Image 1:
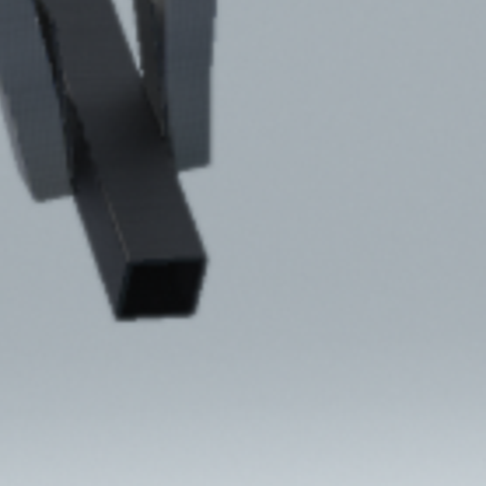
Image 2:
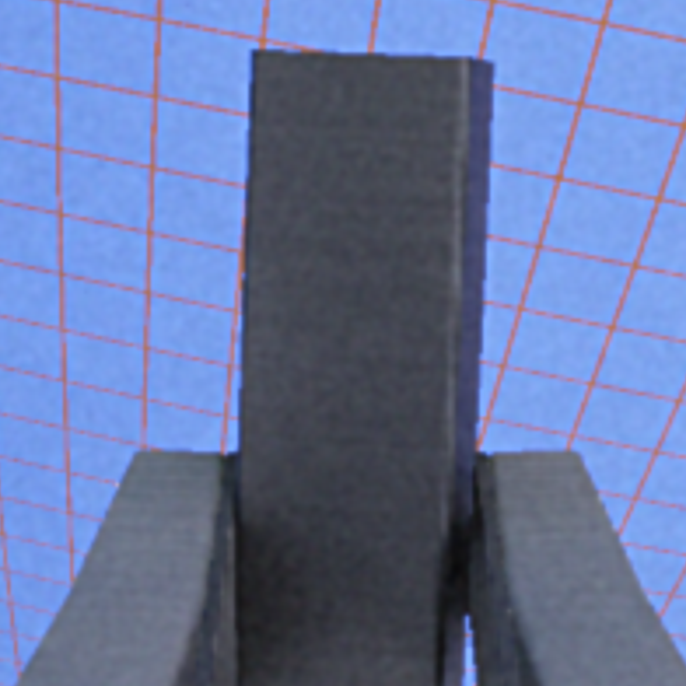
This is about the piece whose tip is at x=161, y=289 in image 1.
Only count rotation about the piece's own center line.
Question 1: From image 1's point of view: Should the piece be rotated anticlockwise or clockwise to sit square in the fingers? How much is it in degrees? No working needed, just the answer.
anticlockwise, 11 degrees
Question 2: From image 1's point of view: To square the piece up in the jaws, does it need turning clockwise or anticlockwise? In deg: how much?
anticlockwise, 11 degrees
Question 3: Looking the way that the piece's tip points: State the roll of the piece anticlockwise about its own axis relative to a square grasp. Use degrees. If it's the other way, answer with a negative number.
11
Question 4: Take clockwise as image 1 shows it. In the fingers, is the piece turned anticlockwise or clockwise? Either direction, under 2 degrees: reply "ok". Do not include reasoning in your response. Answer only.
clockwise
